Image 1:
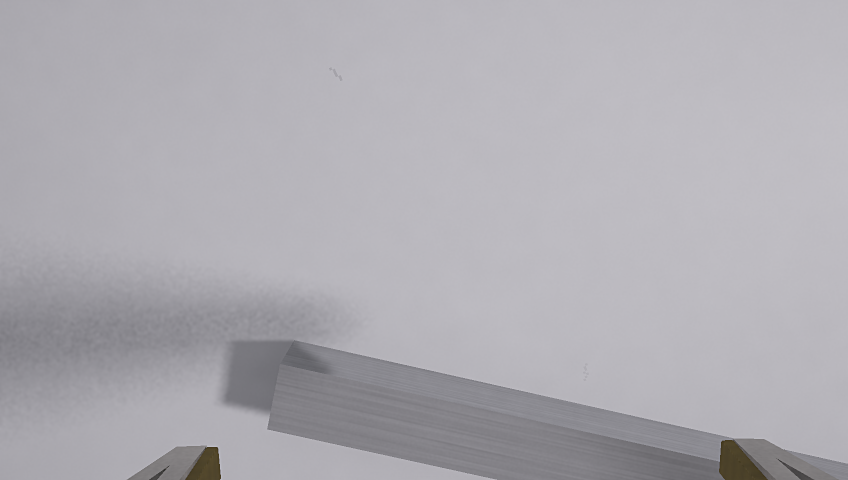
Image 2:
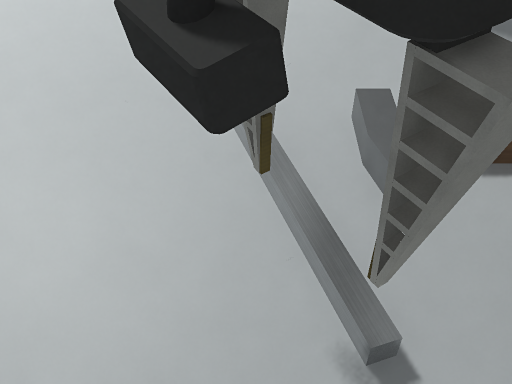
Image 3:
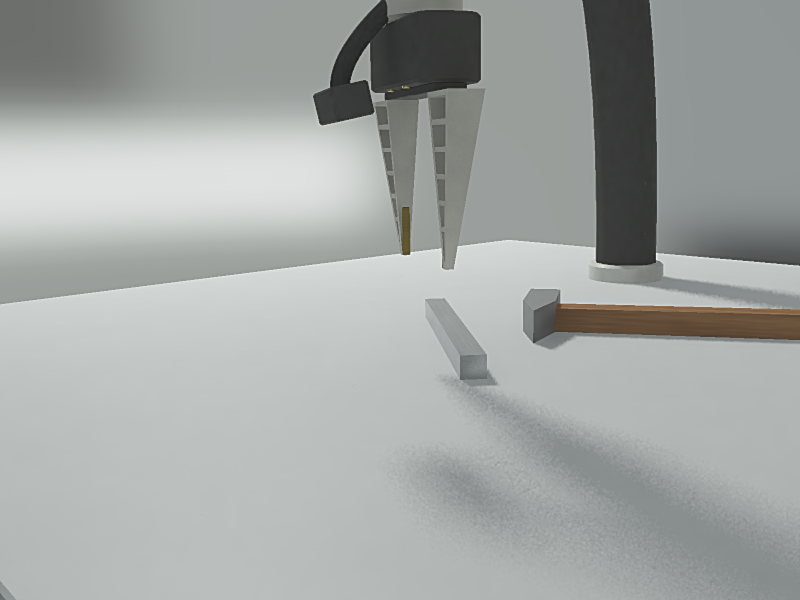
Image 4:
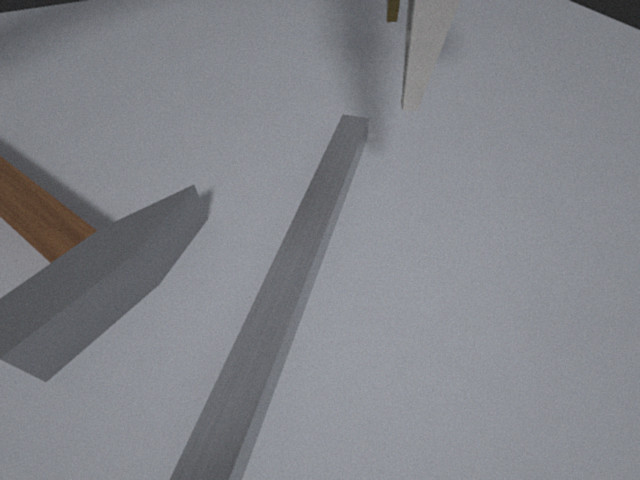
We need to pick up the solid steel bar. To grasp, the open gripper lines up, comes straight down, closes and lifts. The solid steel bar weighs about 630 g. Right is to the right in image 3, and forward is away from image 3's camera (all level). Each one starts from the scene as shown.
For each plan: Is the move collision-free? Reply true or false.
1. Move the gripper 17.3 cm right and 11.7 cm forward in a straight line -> true
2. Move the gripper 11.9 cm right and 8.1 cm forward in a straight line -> true
